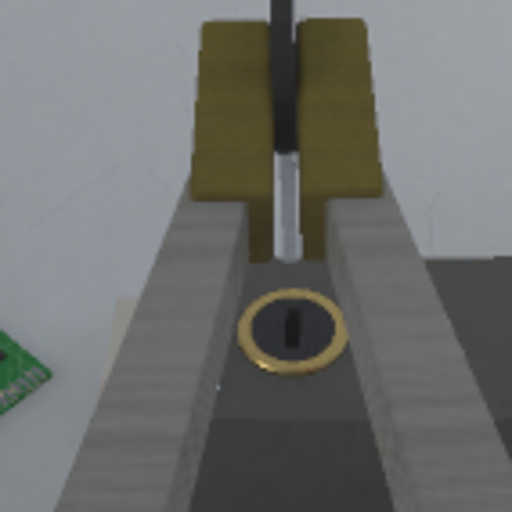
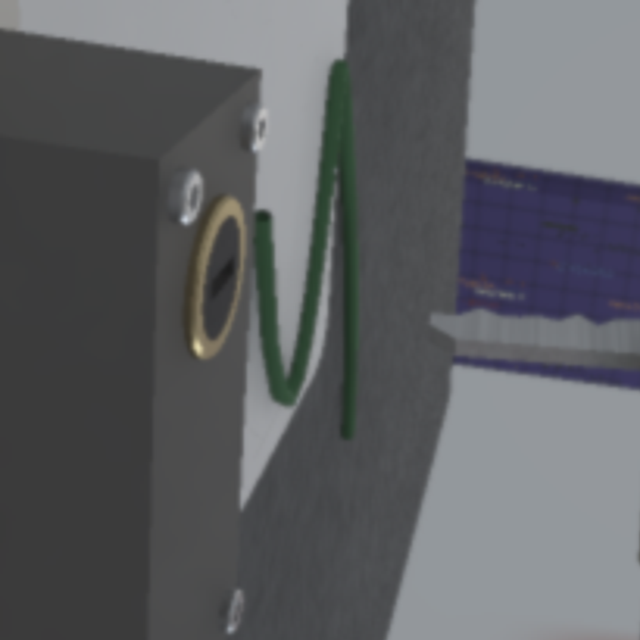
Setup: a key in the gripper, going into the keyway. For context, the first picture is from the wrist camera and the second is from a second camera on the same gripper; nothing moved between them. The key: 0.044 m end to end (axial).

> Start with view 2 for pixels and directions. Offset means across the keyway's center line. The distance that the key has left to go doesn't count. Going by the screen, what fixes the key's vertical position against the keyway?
Bring it higher

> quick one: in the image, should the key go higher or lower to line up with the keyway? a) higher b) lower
a

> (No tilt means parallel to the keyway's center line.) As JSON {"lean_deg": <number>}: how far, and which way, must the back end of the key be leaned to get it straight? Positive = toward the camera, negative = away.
{"lean_deg": 5}

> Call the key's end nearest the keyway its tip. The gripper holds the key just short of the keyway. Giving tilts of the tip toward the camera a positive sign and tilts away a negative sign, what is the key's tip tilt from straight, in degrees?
+5°

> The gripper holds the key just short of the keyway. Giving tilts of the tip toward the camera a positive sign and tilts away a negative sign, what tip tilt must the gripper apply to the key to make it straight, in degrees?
-5°

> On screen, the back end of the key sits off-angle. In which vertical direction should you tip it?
Down

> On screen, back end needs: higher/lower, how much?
Lower, 3°

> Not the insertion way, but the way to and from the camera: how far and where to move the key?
4.6 mm farther from the camera

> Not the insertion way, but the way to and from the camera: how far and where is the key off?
4.6 mm too close to the camera
